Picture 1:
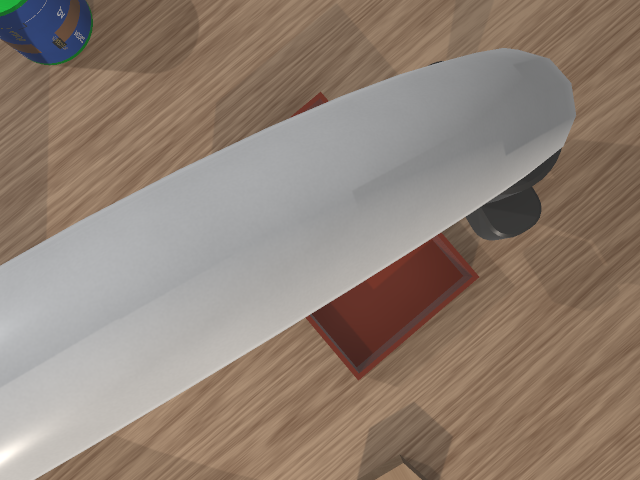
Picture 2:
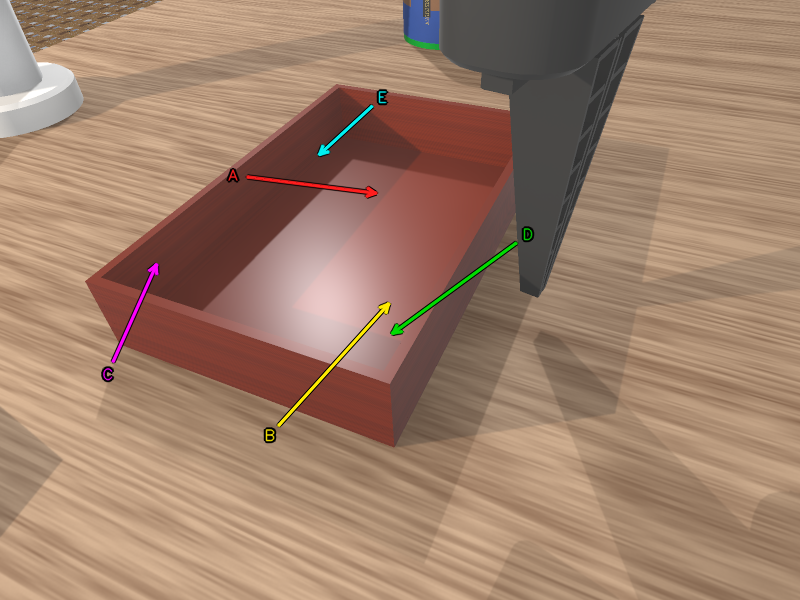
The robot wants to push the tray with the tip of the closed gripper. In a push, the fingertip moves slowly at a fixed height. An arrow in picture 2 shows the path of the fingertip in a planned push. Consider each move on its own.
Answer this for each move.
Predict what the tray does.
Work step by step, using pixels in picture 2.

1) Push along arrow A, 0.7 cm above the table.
Center of mass: (358, 228)
Path: (247, 177) to (375, 193)
Looking along the push, its line passes 3.8 cm left of the center of mass.
Pushing on the left turns it clockwise.
Answer: It slides, and turns clockwise by about 25° (seen from above).

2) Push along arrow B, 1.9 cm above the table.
Center of mass: (358, 228)
Path: (278, 425) to (388, 304)
Looking along the push, its line passes 4.7 cm right of the center of mass.
Pushing on the right turns it counterclockwise.
Answer: It slides, and turns counterclockwise by about 10° (seen from above).

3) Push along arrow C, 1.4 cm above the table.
Center of mass: (358, 228)
Path: (113, 361) to (156, 264)
Looking along the push, its line passes 9.1 cm left of the center of mass.
Pushing on the left turns it clockwise.
Answer: It slides, and turns clockwise by about 15° (seen from above).
